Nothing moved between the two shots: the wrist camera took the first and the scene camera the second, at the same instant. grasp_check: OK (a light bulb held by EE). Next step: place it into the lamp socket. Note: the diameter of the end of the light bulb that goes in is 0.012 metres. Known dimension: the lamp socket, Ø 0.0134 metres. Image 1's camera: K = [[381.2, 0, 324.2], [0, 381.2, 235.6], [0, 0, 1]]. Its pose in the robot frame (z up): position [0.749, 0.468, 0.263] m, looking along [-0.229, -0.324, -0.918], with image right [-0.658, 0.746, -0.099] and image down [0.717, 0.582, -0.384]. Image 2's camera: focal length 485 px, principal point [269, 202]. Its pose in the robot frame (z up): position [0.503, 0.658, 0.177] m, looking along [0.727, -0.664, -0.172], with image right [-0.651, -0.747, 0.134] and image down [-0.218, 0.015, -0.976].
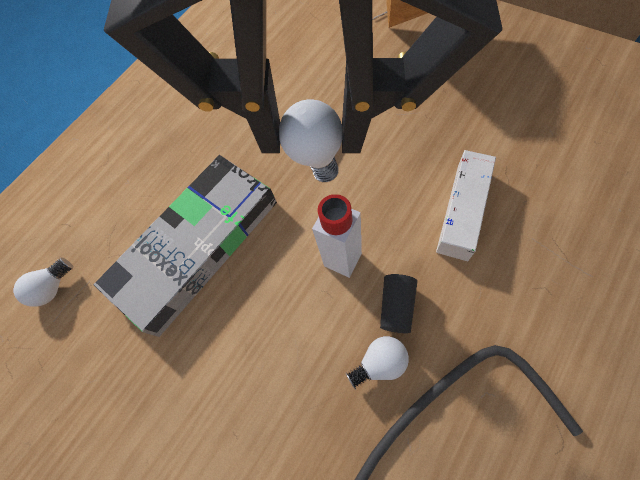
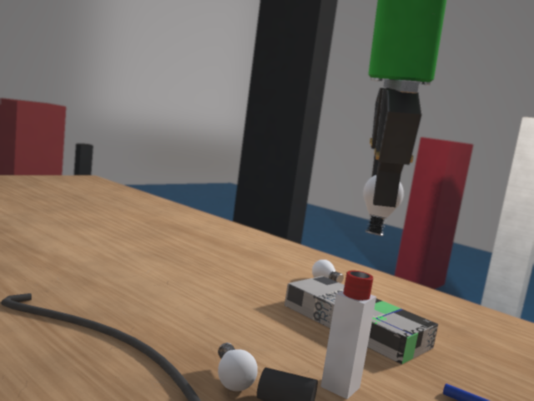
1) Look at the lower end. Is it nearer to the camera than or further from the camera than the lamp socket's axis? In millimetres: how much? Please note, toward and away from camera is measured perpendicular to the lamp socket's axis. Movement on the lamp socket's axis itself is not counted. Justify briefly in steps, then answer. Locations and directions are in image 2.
Image 2: lower end at [374, 233], lamp socket at [360, 274]
Image 1: lower end at [326, 172], lamp socket at [334, 208]
Let g be the gap along the axis, d the offset away from image 2's camera, and s the offset to the right in image 2
s ≈ 4.3 mm
In image 2 it looks 28.2 mm out along the axis: 0.96 g + 0.28 d = 28.2
In image 1 it looks -0.7 mm across the axis (right is positive): -0.97 d + 0.25 s = -0.7
Solving: g = 28.8 mm, d = 1.8 mm
=> Further, 1.8 mm

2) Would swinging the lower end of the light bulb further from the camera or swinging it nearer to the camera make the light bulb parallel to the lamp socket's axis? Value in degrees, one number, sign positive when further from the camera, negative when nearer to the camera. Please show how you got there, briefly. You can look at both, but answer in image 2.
If it were straight, the light bulb would be seen about 78° from end-on
It's seen about 87° from end-on
Its tail end leans 87 - 78 = 9° further from the camera, so its lower end points nearer to the camera
=> 9
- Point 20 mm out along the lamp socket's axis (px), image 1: [331, 190]
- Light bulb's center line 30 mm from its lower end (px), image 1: [308, 128]
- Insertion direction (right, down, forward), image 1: [0.10, 0.38, 0.92]
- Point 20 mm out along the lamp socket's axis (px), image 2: [365, 245]
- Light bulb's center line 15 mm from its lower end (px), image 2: [379, 211]
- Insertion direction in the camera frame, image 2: [-0.13, 0.98, 0.17]
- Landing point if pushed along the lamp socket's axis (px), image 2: [366, 275]
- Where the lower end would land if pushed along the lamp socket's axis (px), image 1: [331, 201]
